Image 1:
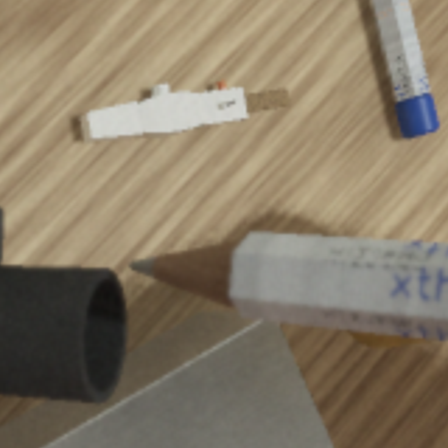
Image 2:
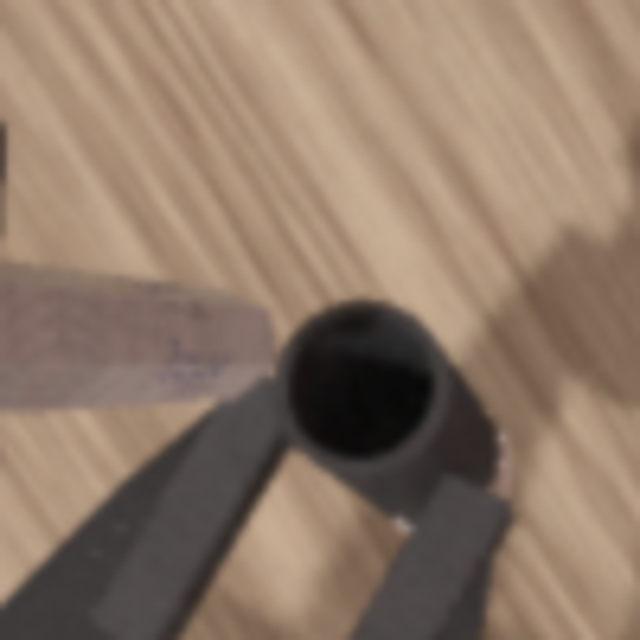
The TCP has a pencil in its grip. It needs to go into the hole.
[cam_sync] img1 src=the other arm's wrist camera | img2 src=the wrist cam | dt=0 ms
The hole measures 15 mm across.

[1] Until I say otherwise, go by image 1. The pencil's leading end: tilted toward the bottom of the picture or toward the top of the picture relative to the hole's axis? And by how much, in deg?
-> up, 3 degrees

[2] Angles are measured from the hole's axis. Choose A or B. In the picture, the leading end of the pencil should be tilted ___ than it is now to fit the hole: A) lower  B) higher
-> A
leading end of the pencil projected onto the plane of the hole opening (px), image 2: [276, 351]
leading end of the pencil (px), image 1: [131, 265]
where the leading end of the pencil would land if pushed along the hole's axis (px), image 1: [106, 264]
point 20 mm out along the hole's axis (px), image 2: [321, 347]
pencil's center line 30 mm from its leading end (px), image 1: [365, 285]
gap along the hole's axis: 3 mm
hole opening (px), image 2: [359, 386]
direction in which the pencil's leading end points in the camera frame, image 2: [0.30, -0.01, 0.95]

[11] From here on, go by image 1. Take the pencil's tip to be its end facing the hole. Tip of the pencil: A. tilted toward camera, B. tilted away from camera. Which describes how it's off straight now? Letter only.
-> B
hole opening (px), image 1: [104, 335]
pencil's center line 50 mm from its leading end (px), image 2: [112, 339]
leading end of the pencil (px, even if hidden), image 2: [269, 345]
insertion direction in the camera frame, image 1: [-0.91, -0.05, 0.41]

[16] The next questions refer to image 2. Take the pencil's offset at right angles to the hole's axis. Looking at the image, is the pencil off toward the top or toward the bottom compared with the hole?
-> It's off toward the top of the image.

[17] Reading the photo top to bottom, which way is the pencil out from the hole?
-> Toward the top

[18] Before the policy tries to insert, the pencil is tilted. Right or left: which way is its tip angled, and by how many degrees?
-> Right, 2 degrees

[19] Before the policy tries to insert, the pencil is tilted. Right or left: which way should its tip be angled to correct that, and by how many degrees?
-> Left, 2 degrees
